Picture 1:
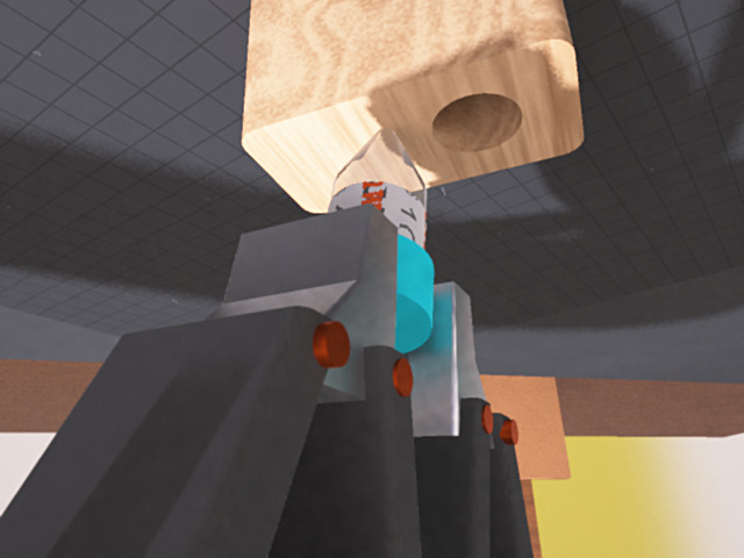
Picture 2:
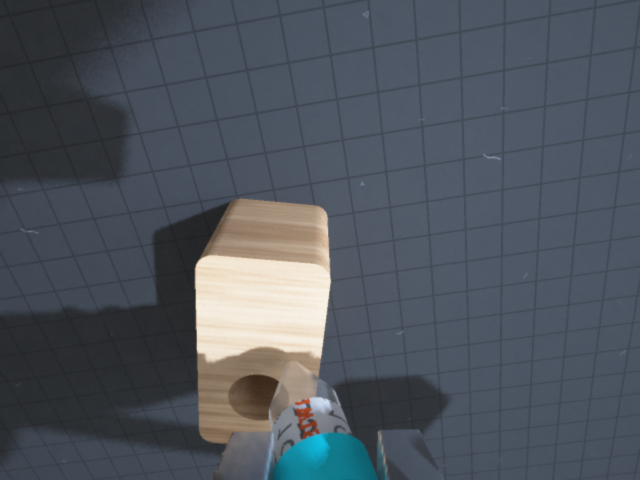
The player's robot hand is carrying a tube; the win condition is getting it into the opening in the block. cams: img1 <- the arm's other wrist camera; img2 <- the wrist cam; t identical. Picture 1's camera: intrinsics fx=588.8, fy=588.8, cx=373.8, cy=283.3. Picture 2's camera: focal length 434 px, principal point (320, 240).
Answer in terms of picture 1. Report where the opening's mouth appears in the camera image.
(476, 124)

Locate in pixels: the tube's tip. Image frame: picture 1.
(386, 136)

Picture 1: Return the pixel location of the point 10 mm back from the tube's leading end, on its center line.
(382, 171)

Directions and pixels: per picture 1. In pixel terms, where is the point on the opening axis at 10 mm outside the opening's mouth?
(482, 165)

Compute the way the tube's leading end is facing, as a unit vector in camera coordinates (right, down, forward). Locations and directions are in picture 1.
[0.09, -0.81, 0.58]

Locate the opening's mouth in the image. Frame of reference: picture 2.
(258, 398)

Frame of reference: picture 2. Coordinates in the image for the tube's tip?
(292, 367)

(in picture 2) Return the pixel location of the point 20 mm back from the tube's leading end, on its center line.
(307, 421)

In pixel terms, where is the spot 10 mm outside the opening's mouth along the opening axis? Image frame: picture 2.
(254, 424)

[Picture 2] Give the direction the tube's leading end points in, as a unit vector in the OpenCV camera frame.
[-0.24, -0.39, 0.89]

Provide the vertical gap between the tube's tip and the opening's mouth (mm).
4.2 mm

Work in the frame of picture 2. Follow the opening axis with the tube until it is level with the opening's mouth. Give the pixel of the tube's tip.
(293, 357)

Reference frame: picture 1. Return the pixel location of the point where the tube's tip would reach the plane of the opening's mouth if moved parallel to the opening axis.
(385, 119)

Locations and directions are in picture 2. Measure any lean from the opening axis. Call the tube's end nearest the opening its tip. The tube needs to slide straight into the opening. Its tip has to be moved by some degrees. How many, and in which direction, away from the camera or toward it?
3.0 degrees, toward the camera.

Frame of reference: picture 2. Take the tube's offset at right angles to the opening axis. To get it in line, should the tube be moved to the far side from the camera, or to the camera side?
To the far side from the camera, 17.1 mm.

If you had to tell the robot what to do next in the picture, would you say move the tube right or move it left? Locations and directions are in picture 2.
I'd say move it left.

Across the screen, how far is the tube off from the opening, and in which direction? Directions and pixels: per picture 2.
8.5 mm to the right

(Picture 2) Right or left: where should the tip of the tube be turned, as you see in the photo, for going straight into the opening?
right

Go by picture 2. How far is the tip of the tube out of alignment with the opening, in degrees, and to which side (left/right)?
13.4 degrees, left
